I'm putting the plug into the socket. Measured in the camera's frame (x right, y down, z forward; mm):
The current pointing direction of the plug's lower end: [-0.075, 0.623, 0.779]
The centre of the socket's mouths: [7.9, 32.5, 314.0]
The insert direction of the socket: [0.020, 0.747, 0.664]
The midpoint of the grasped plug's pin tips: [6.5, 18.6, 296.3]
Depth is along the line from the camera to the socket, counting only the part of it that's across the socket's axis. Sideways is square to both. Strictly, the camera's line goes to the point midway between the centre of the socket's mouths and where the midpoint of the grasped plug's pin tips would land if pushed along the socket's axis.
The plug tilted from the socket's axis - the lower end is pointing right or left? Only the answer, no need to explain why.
left
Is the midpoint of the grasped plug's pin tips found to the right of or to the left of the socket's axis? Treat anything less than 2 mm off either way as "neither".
neither
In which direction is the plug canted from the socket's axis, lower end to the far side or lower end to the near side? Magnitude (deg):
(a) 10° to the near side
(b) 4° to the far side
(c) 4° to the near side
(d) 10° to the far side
d
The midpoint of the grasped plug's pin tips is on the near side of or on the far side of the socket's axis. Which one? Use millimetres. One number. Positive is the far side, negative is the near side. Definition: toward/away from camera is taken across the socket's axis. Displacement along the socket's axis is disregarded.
-4
